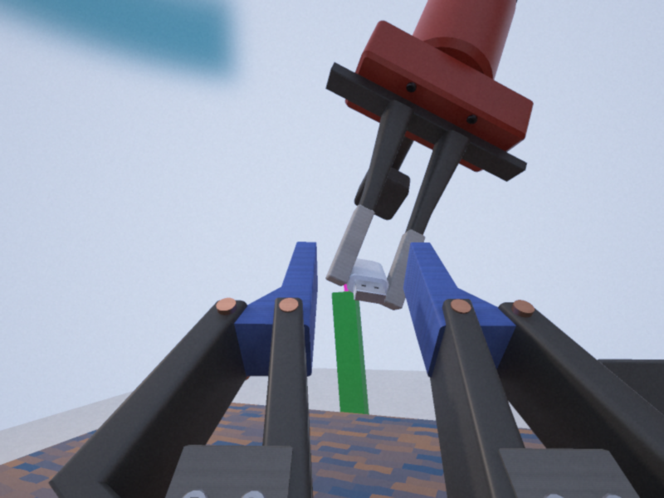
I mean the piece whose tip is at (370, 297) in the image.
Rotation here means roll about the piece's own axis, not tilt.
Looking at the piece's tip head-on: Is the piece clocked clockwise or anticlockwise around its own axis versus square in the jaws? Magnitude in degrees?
Anticlockwise, 16 degrees
